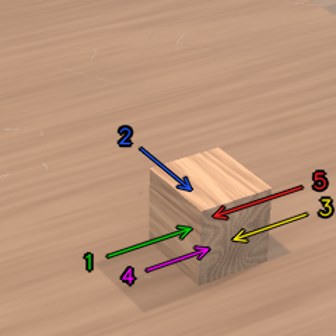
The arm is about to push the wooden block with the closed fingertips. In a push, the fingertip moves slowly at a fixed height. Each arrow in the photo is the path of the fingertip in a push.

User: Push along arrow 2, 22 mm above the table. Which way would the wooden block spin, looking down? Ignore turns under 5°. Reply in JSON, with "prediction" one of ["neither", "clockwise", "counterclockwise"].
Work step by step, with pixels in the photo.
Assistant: The push goes from (140, 148) to (190, 189).
In the photo, it goes mostly right.
The center of mass is at (208, 215). Projected to the push's height, it's at (209, 206).
The push's line passes through the center of mass.
Pushing right, through the center of mass, slides it with almost no turn.
Answer: {"prediction": "neither"}
